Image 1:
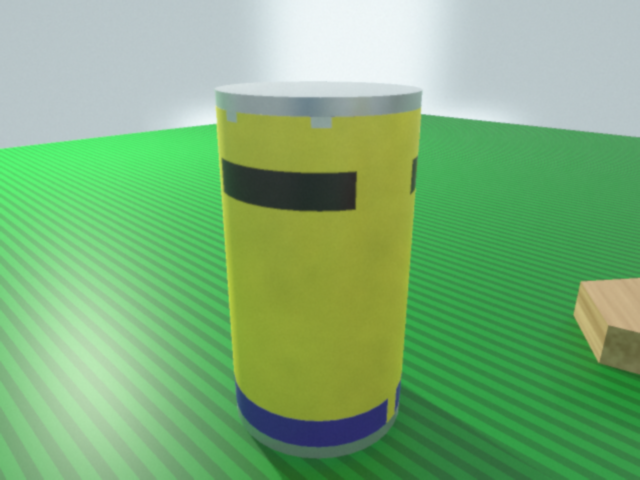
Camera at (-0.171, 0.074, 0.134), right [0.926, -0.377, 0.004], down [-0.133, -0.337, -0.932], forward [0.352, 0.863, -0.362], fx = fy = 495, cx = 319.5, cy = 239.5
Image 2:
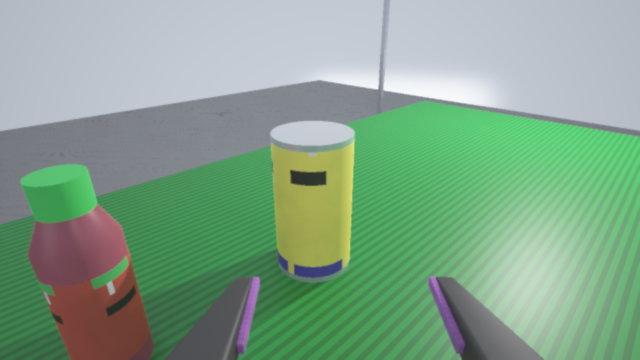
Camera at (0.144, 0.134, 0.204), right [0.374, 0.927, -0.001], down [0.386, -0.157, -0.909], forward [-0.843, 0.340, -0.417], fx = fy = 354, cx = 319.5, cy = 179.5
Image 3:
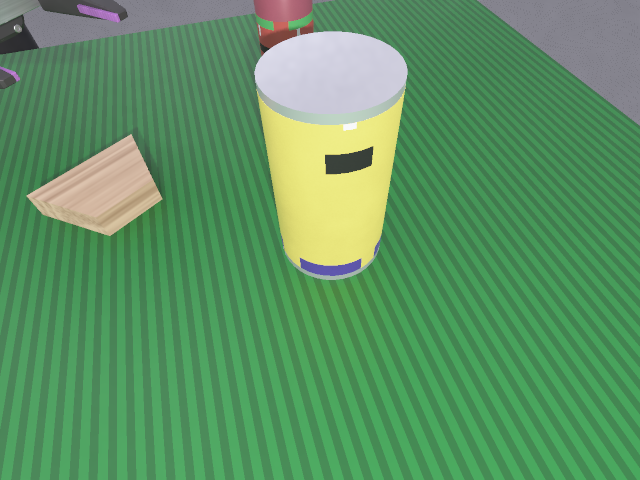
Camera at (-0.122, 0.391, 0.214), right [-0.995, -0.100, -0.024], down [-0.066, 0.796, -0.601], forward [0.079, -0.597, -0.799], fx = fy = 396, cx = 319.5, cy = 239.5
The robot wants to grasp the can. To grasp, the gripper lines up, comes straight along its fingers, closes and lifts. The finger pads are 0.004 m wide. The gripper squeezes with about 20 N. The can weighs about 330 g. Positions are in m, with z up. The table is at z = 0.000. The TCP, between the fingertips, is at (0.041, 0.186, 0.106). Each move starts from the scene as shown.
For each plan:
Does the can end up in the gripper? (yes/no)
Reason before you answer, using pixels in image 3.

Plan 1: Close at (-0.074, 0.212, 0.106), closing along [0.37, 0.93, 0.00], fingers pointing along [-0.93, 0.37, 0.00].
Open fingertips: (225, 115) and (300, 46)
Their height above the table: 0.106 m
Way in: clear.
Between the pads: nothing. They close 0.004 m short of it.
Answer: no

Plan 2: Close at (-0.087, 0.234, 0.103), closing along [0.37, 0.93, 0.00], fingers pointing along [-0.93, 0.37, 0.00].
Open fingertips: (243, 155) and (319, 74)
Their height above the table: 0.103 m
Way in: a finger hits the can at (309, 68).
Answer: no
